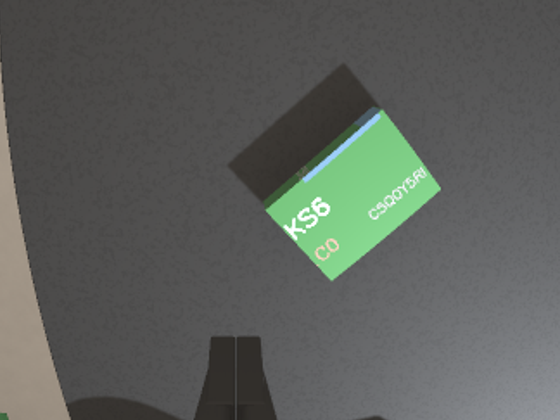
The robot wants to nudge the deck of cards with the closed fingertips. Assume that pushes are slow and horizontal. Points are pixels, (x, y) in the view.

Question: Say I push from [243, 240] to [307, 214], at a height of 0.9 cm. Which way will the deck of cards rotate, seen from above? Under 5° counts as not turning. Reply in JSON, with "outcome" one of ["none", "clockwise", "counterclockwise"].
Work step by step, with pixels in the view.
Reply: In the view, it goes mostly right.
The center of mass is at [353, 195].
The push's line passes through the center of mass.
Pushing right, through the center of mass, slides it with almost no turn.
Answer: {"outcome": "none"}
